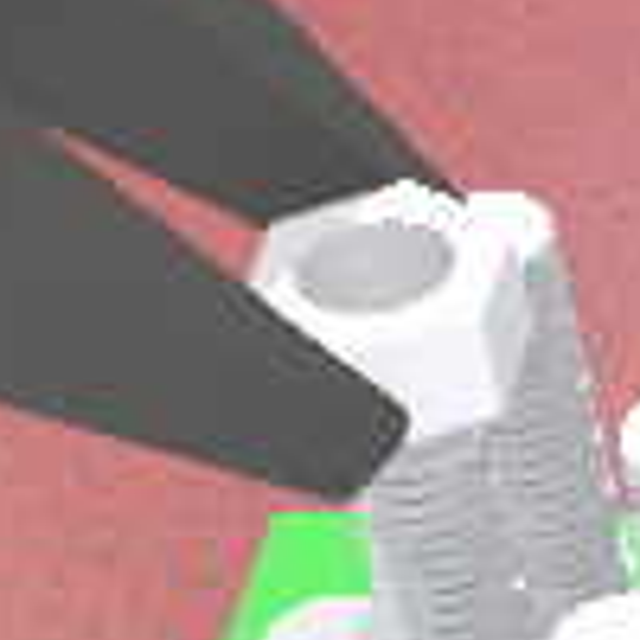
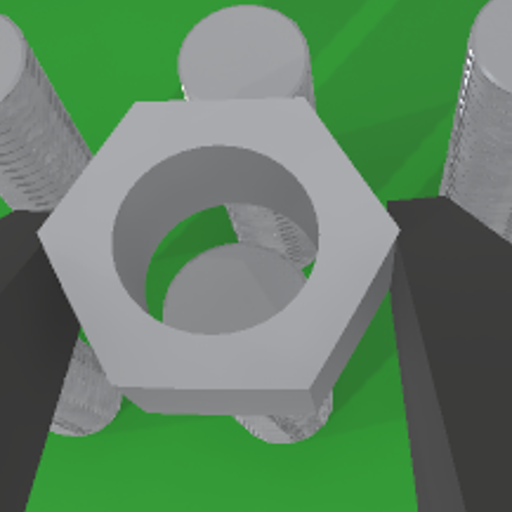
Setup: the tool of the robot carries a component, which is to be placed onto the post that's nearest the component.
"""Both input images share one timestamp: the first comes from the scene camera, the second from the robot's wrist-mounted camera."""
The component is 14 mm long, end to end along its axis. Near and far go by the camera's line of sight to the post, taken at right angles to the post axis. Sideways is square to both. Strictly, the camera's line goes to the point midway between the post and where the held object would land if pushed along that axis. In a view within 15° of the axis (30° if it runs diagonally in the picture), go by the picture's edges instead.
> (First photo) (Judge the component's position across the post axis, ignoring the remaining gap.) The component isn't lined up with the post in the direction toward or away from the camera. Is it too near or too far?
Too near
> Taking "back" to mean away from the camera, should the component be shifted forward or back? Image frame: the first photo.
back
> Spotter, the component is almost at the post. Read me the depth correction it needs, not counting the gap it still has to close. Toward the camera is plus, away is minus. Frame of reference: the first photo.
-1 mm
